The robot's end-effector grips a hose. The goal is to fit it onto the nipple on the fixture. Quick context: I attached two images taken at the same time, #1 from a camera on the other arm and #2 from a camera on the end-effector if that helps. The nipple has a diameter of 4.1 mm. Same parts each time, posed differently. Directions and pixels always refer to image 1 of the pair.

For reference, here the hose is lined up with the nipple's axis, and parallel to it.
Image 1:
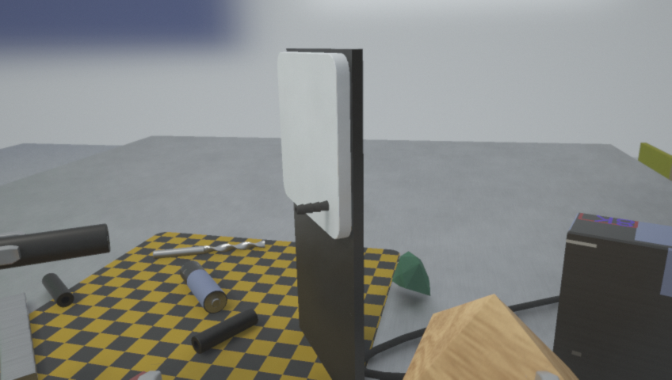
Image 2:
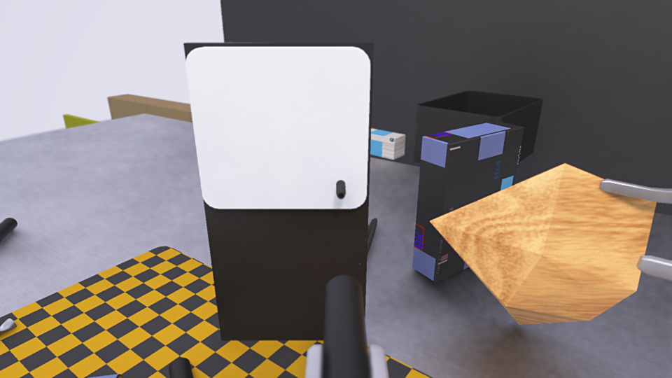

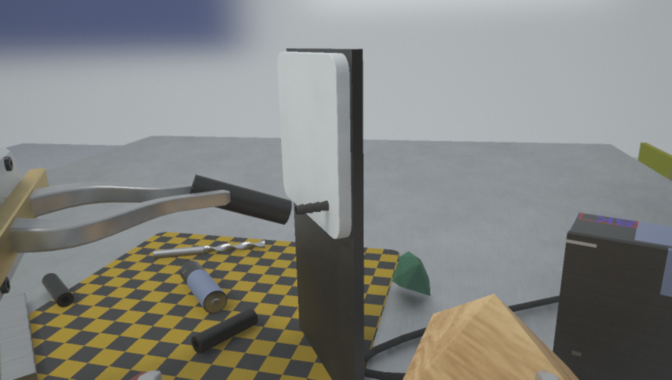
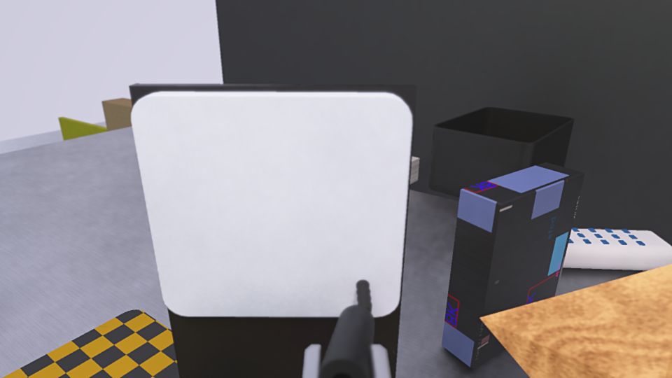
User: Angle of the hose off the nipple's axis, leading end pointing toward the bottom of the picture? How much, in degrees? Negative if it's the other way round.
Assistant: 23
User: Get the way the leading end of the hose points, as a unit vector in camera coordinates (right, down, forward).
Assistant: [0.91, 0.26, 0.33]

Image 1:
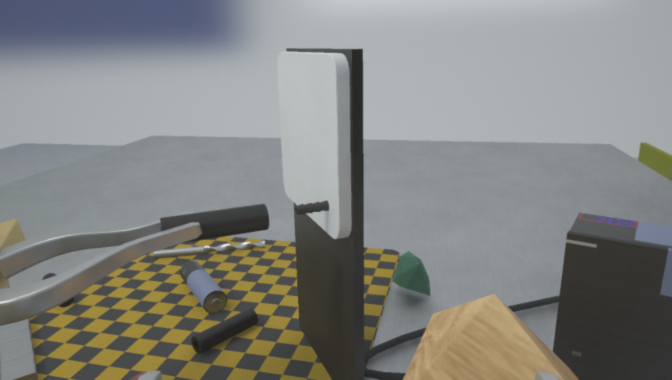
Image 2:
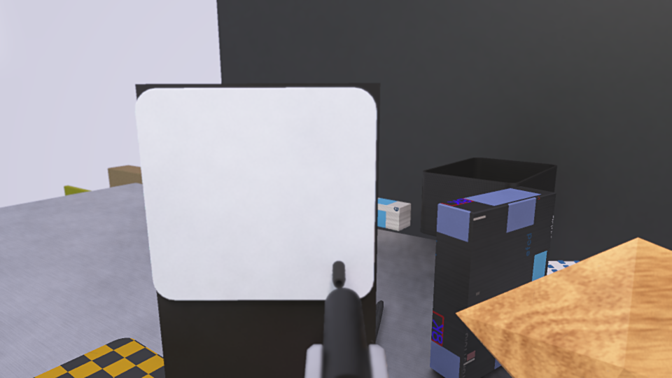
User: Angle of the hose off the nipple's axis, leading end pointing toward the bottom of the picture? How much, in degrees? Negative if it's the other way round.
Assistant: 0
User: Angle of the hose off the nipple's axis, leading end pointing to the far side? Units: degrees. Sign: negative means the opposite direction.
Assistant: 0
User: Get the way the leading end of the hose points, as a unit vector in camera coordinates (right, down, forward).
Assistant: [0.92, -0.12, 0.36]

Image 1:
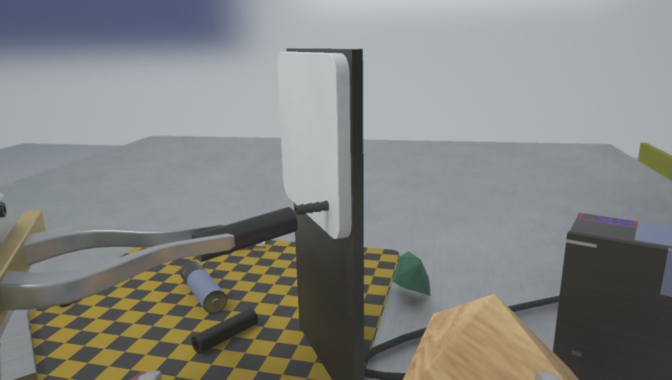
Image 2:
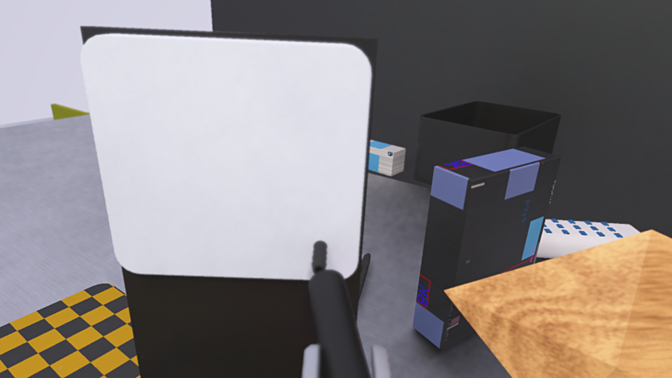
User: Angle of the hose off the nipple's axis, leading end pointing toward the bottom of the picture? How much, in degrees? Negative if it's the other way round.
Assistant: -8
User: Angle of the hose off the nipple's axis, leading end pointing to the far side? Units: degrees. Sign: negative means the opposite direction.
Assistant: 7
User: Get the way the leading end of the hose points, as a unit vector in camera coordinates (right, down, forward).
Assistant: [0.85, -0.25, 0.47]

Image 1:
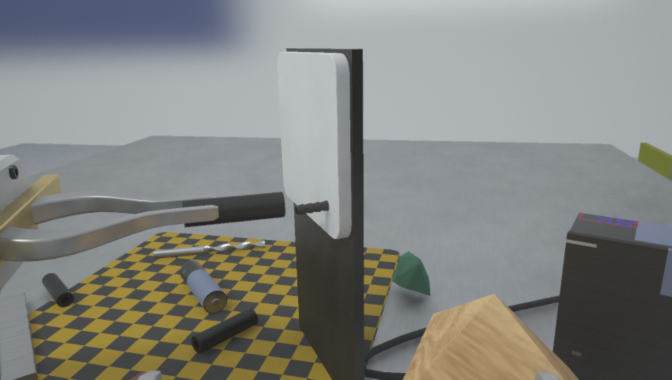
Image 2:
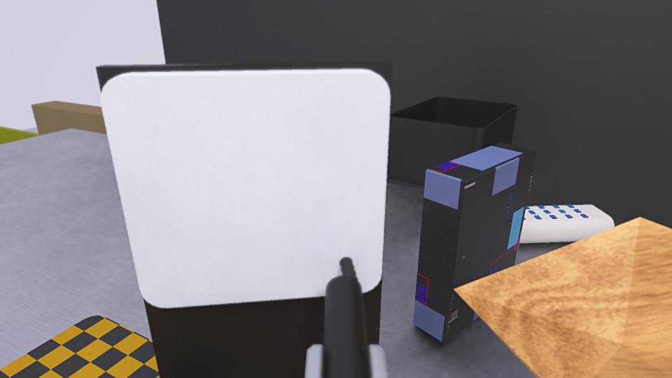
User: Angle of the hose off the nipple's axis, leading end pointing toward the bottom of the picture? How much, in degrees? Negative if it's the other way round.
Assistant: 2
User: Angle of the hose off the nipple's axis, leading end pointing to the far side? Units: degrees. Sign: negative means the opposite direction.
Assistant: -7
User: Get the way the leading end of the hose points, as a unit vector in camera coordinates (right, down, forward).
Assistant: [0.96, -0.09, 0.25]

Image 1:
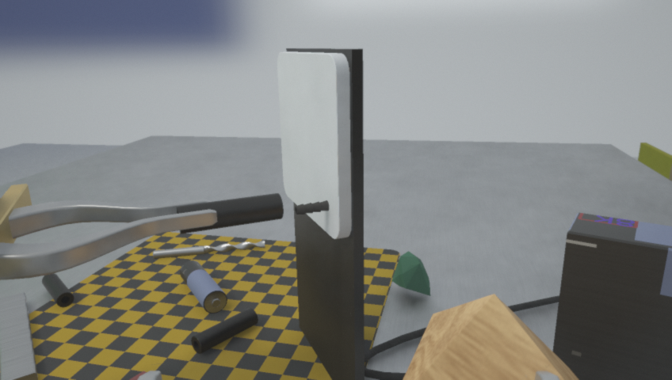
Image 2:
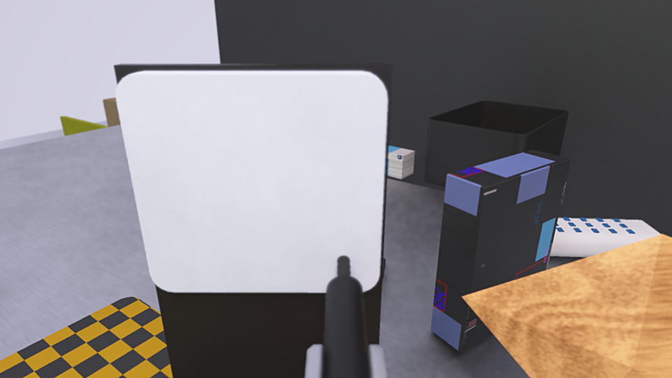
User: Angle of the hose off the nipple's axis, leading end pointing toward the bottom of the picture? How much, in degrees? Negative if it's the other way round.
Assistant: 0
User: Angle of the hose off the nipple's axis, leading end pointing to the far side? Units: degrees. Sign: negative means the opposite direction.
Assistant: 0
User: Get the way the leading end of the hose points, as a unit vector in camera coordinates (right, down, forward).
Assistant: [0.93, -0.12, 0.36]
